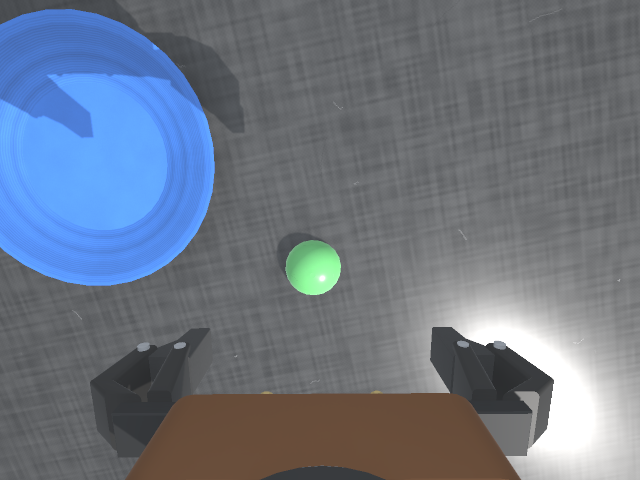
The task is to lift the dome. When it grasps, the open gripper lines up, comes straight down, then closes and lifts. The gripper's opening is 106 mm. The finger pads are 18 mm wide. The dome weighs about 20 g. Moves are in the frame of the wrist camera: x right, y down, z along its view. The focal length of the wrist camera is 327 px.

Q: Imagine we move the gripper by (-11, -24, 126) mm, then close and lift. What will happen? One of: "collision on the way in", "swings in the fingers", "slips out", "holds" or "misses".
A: slips out

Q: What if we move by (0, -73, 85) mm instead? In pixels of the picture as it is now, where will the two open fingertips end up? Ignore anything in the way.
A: (249, 210) and (392, 209)

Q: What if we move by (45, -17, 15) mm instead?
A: (306, 305) and (507, 304)

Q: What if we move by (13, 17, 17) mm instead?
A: (247, 366) and (445, 365)

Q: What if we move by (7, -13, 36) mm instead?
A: (243, 303) and (421, 302)

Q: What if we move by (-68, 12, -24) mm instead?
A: (27, 392) and (285, 391)

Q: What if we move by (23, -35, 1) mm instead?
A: (259, 273) and (477, 272)

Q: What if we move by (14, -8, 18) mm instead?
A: (248, 319) and (445, 318)

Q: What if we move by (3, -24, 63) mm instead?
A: (246, 280) and (403, 279)
